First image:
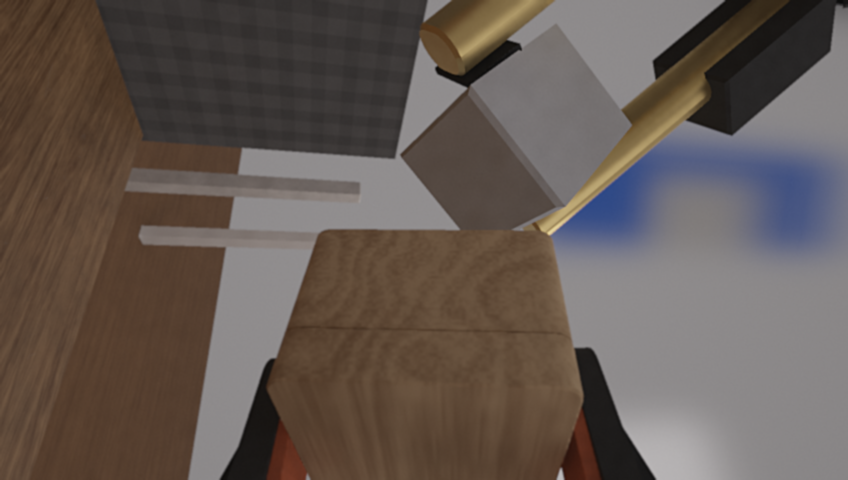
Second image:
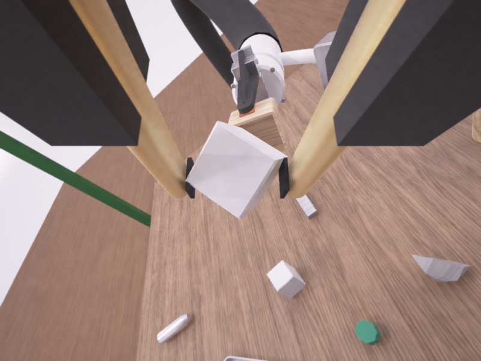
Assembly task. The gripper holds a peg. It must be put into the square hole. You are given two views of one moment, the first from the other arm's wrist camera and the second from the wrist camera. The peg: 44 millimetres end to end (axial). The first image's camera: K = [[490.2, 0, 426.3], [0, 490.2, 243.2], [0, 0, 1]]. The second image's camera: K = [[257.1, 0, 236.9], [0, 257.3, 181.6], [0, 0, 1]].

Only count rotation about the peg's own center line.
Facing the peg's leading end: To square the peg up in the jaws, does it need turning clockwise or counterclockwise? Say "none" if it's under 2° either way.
clockwise
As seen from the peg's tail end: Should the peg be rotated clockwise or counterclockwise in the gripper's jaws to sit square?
counterclockwise
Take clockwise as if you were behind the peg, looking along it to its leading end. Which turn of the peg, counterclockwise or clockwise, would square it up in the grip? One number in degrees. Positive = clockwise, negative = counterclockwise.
-31
